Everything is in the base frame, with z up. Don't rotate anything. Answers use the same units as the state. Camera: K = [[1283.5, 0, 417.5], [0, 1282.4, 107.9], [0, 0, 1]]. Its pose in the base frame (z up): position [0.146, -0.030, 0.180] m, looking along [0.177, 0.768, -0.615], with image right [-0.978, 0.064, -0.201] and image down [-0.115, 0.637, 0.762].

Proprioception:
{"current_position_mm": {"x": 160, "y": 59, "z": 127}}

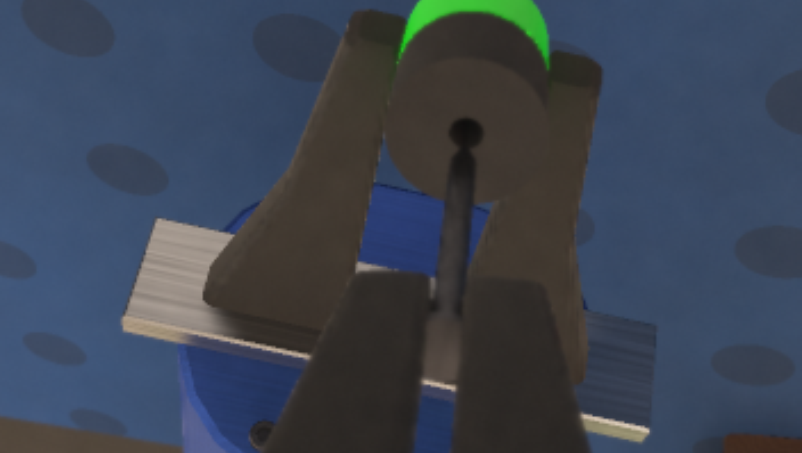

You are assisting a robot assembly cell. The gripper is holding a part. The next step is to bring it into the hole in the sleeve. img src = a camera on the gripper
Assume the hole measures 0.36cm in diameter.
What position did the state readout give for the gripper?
{"x": 160, "y": 59, "z": 127}
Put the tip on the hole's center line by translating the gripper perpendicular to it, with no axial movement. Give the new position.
{"x": 160, "y": 59, "z": 127}
